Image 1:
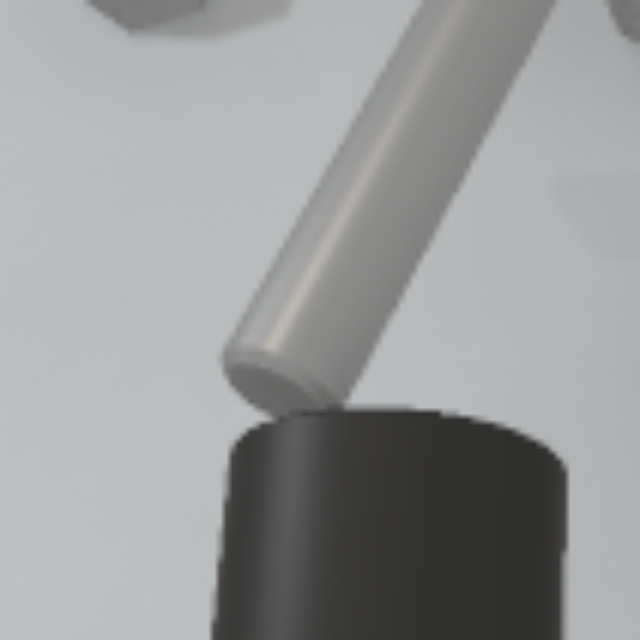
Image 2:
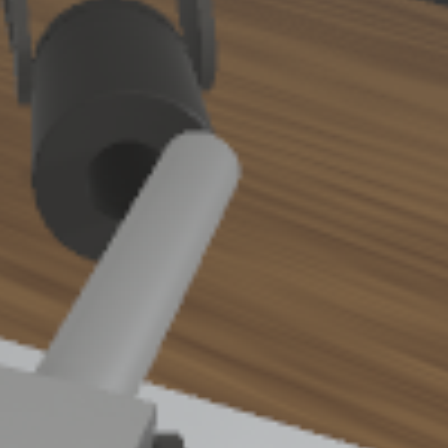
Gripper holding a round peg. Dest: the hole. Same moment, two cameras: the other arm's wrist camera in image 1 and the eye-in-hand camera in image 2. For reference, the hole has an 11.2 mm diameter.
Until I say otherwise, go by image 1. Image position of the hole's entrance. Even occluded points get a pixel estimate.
(398, 463)

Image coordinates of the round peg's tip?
(274, 396)

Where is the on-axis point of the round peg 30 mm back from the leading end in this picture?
(441, 90)

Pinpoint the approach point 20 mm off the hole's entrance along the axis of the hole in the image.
(413, 219)

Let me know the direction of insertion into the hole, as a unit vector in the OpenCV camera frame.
[-0.07, 0.91, -0.41]

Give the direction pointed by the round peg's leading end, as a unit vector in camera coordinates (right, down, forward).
[-0.42, 0.78, -0.46]

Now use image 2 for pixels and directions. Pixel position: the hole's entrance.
(128, 181)

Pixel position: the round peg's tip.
(203, 163)

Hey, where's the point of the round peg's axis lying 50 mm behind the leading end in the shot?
(71, 410)

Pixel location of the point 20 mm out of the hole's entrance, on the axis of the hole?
(140, 252)

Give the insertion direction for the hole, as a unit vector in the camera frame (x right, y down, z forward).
[0.01, -0.28, 0.96]

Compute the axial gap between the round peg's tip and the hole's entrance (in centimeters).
0.34 cm

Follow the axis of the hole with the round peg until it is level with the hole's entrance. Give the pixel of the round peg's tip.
(199, 152)

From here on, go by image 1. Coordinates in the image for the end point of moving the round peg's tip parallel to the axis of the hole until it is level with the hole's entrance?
(270, 439)

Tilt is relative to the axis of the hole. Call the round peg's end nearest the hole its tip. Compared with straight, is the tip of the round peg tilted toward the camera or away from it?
The tip is tilted 5° toward the camera.

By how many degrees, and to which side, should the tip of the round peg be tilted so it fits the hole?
21° to the right

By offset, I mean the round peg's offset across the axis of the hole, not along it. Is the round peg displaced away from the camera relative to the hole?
No

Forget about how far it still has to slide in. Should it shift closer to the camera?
No

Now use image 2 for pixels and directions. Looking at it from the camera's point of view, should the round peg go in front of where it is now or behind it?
behind

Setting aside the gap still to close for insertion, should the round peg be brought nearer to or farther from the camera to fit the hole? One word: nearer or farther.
farther
